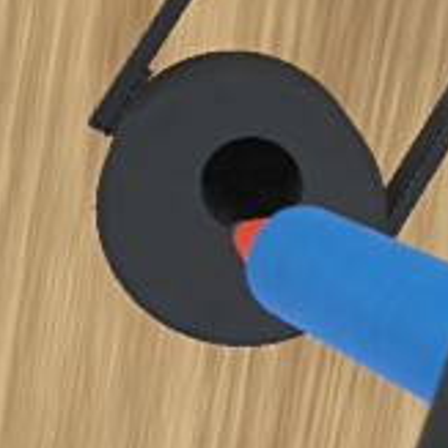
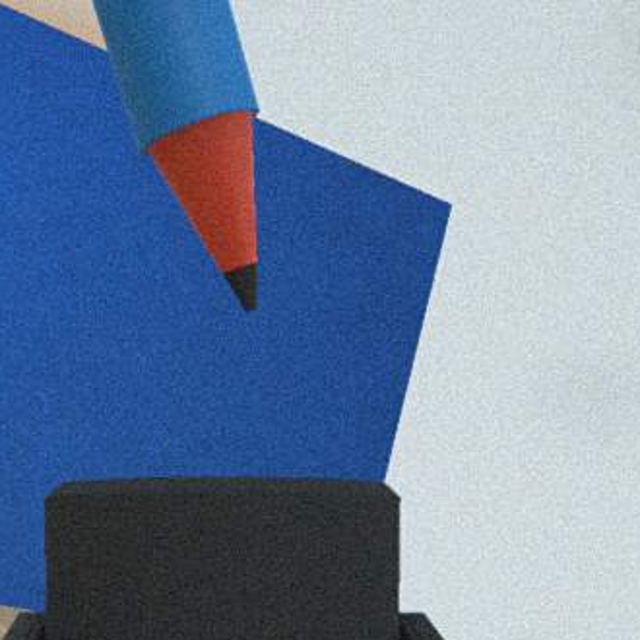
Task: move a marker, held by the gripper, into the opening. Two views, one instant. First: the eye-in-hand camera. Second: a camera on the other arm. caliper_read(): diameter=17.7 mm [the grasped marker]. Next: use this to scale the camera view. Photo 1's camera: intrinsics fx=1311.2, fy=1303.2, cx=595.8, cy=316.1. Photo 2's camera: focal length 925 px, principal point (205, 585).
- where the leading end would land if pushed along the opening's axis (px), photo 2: (251, 485)
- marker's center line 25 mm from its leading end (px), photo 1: (300, 262)
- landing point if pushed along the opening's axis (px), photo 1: (230, 197)
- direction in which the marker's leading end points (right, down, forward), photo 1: [-0.61, -0.25, 0.75]
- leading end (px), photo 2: (251, 310)
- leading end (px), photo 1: (234, 229)
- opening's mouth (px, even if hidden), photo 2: (237, 484)
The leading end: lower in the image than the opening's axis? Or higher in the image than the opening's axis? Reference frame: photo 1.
lower
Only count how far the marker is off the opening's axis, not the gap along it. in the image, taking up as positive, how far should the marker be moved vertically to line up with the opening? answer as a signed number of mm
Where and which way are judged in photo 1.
+1.8 mm
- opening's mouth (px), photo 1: (252, 186)
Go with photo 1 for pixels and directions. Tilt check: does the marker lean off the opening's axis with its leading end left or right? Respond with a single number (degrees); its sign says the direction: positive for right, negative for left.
-21.7
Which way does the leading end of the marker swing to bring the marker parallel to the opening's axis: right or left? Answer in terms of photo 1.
right
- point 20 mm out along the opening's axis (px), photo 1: (257, 209)
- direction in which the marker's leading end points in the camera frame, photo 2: [0.31, 0.92, 0.26]
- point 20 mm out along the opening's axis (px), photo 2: (237, 343)
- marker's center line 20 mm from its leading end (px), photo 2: (210, 170)
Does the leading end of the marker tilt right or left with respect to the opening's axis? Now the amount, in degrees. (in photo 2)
right, 17.3°
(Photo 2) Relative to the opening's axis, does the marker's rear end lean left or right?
left
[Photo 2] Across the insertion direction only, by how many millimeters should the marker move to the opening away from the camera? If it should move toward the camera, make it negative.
-4.0 mm
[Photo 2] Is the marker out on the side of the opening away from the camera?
Yes
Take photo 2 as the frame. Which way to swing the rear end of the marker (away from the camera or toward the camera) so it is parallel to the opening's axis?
away
